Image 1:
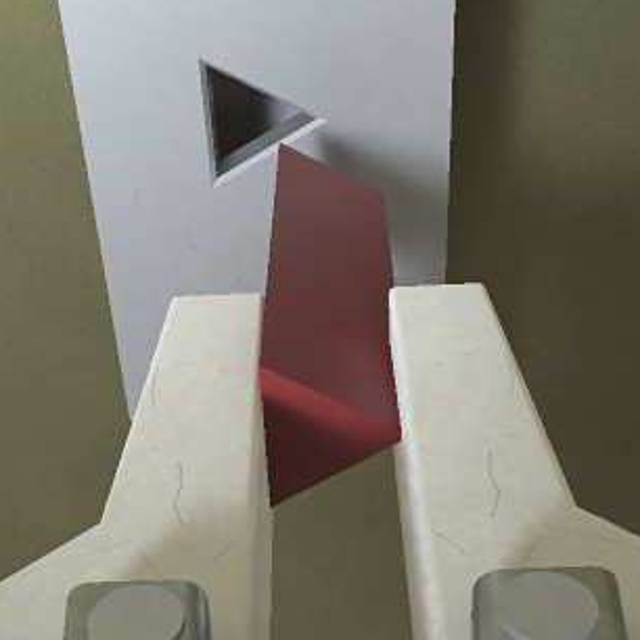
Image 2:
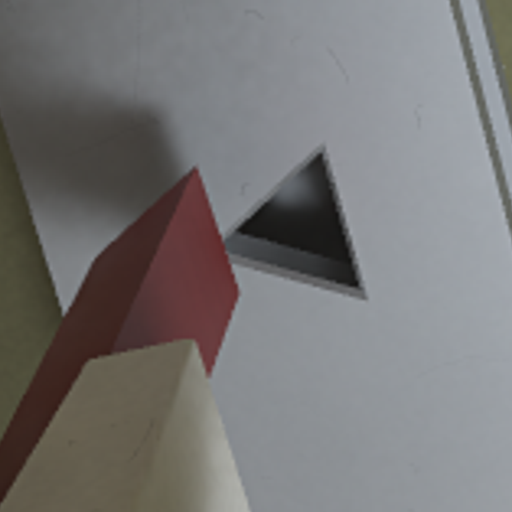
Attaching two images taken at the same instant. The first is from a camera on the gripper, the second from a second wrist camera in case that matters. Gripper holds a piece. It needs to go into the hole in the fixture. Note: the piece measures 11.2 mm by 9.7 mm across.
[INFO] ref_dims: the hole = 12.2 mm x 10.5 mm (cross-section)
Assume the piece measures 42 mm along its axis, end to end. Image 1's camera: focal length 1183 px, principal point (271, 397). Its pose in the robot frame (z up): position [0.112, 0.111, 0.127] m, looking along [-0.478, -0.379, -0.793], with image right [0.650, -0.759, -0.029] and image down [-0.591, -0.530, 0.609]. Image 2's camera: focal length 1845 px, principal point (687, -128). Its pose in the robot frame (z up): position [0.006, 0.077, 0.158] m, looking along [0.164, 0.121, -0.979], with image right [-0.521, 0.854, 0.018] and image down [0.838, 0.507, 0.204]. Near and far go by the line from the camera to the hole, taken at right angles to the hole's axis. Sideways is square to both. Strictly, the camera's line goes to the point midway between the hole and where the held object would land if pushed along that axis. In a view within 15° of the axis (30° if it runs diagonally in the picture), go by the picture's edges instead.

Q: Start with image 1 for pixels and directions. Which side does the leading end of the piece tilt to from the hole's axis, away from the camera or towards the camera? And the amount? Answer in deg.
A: away, 6 degrees
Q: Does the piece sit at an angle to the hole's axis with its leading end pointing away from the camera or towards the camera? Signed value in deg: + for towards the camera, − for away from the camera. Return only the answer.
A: -6
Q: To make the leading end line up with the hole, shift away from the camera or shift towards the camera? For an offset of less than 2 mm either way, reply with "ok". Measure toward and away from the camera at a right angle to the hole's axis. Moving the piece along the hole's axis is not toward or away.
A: towards
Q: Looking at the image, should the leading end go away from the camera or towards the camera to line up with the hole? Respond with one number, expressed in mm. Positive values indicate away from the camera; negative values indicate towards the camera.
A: -4
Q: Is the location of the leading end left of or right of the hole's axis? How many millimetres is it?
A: right, 7 mm
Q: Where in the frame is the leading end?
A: (316, 196)
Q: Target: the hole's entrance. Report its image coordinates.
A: (246, 124)
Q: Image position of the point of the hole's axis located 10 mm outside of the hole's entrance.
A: (241, 170)
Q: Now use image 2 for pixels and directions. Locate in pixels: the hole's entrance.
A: (297, 233)
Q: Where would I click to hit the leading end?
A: (177, 238)
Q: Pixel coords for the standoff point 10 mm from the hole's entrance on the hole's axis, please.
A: (272, 285)
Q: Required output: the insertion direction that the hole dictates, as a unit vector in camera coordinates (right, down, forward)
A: [-0.02, -0.20, 0.98]
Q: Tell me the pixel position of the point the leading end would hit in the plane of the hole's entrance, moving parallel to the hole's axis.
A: (201, 201)
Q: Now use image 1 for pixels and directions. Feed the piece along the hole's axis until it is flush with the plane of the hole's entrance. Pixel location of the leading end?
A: (316, 161)
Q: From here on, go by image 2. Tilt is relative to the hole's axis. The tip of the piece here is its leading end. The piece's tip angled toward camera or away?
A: toward
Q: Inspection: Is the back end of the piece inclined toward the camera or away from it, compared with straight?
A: The back end is inclined 5° away from the camera.
